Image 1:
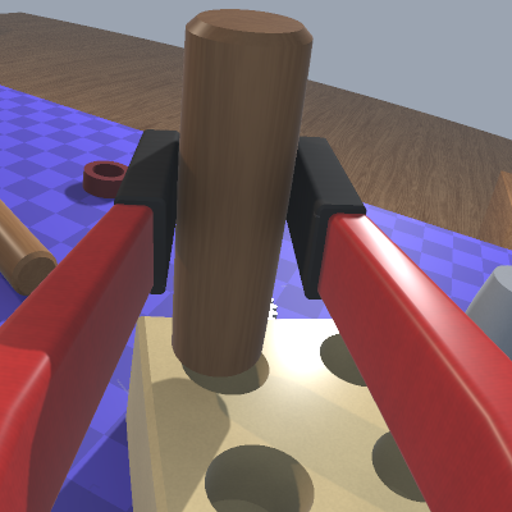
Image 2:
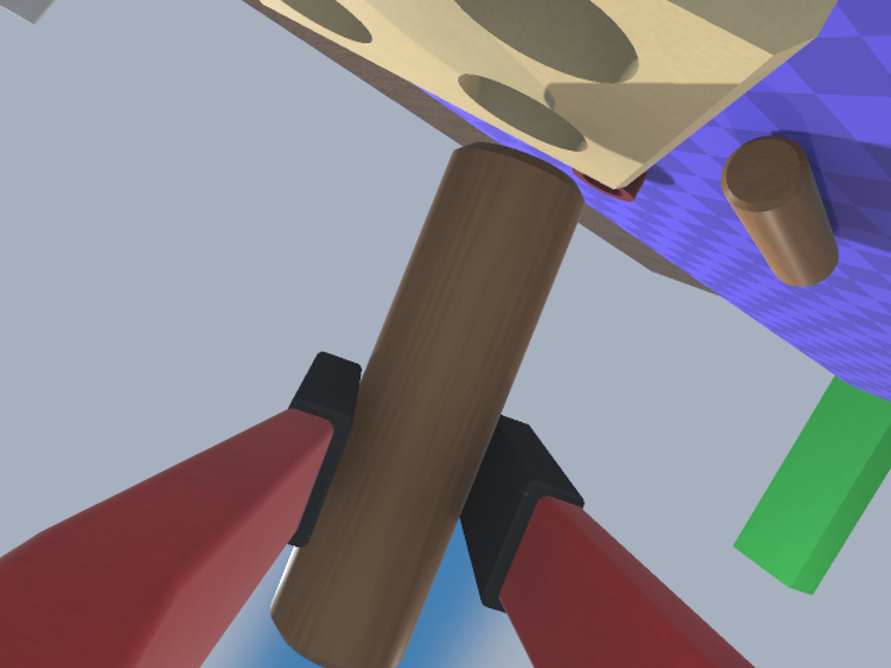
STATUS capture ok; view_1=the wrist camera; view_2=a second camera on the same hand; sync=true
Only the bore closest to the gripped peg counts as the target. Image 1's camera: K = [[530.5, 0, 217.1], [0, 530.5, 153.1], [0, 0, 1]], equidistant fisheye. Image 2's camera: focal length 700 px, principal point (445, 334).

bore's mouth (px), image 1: (225, 363)
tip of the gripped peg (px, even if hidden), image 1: (216, 347)
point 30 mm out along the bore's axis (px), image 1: (246, 277)
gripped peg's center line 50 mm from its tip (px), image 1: (233, 187)
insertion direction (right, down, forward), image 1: [-0.17, 0.92, 0.34]
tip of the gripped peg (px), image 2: (522, 169)
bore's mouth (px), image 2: (522, 114)
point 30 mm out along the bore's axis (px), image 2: (440, 268)
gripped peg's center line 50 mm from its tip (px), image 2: (412, 442)
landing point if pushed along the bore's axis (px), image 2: (547, 122)
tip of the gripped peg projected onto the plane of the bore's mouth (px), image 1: (211, 370)
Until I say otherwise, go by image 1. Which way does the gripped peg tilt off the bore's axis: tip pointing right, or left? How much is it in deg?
right, 4 degrees
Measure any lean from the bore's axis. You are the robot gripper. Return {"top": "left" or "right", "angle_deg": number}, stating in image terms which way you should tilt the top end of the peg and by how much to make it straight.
{"top": "right", "angle_deg": 4}
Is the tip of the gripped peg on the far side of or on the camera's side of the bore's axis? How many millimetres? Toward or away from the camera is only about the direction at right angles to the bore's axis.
camera's side, 4.4 mm
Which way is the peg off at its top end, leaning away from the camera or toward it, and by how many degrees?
Toward the camera, 7°
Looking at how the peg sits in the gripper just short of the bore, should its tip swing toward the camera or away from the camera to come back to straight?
Its tip should swing 7° toward the camera.
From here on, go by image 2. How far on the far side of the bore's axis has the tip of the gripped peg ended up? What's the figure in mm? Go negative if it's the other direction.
-3.3
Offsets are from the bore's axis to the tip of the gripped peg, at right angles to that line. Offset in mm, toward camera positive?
3.3 mm
